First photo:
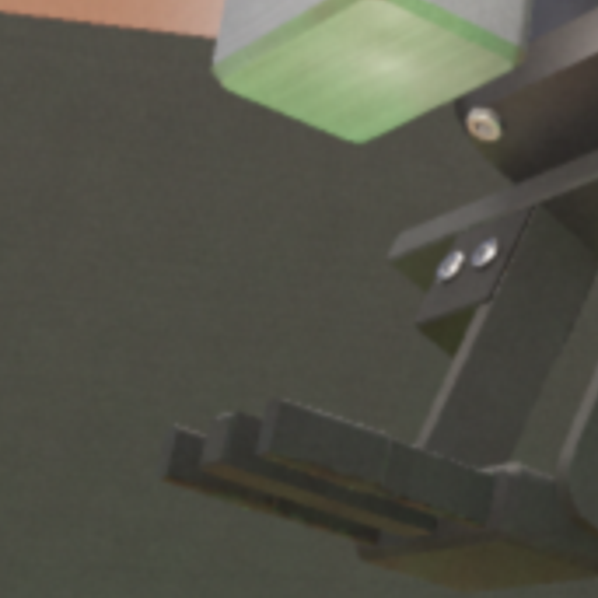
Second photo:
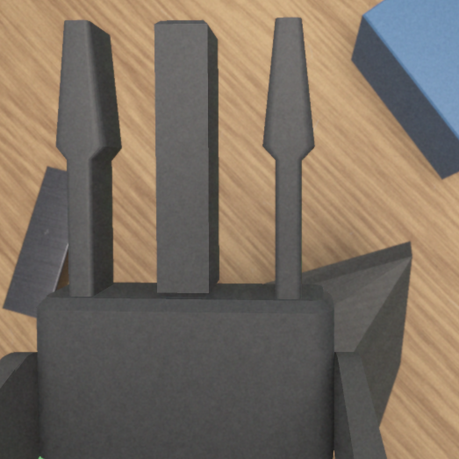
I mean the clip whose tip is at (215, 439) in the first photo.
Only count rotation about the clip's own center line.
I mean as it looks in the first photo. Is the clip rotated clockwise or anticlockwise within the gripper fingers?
Clockwise
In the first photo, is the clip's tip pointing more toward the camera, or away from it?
Toward
